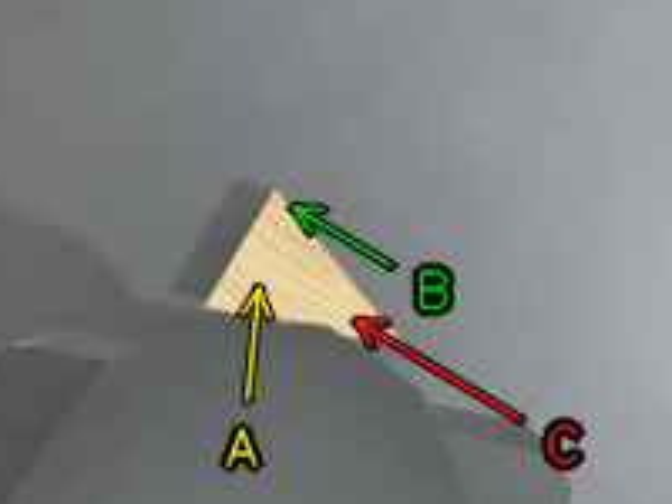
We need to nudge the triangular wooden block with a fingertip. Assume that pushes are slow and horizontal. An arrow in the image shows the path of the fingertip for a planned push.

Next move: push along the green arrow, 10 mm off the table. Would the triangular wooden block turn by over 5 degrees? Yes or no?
Yes

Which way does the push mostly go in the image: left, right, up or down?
left
